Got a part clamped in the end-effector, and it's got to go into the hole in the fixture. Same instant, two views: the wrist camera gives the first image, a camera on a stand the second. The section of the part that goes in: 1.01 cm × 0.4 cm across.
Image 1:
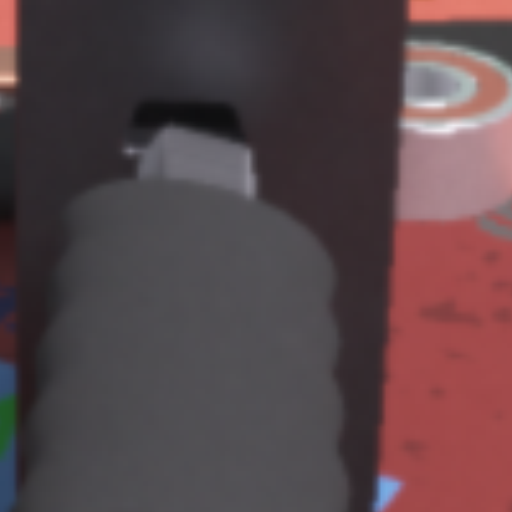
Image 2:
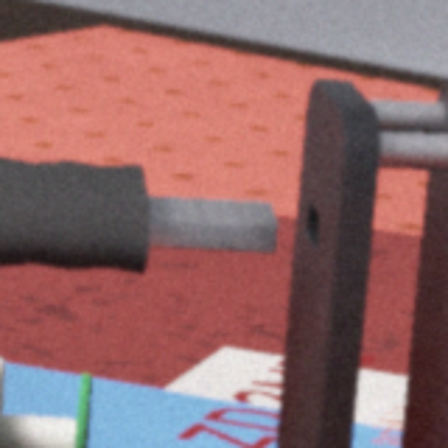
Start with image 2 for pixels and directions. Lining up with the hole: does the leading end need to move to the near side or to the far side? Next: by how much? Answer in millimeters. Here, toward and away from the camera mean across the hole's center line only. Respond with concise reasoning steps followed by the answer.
Image 2: leading end at [273, 225], hole at [312, 226]
Image 1: leading end at [201, 155], hole at [185, 127]
Let g be the gap along the axis, d the offset away from image 2's camera, and s the offset downward in image 2
s ≈ 0.1 mm
In image 2 it looks 5.6 mm out along the axis: 0.99 g + 0.17 d = 5.6
In image 1 it looks 1.6 mm across the axis (right is positive): -0.96 d + 0.28 s = 1.6
Solving: g = 5.9 mm, d = -1.6 mm
So: 1.6 mm to the far side
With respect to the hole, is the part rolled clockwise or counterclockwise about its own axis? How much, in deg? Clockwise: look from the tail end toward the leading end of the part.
15 degrees clockwise
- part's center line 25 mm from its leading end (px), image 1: [194, 296]
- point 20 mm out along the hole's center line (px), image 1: [175, 234]
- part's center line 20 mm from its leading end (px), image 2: [132, 218]
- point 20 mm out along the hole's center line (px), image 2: [172, 220]
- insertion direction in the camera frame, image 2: [0.99, 0.03, 0.10]
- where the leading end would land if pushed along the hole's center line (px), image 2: [314, 227]
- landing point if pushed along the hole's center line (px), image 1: [204, 125]
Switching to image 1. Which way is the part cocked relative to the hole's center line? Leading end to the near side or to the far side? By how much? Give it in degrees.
1 degree to the far side
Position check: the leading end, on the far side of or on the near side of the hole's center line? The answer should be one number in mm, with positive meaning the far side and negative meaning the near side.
-0.3
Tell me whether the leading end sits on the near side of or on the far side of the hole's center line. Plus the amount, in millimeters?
0.3 mm to the near side
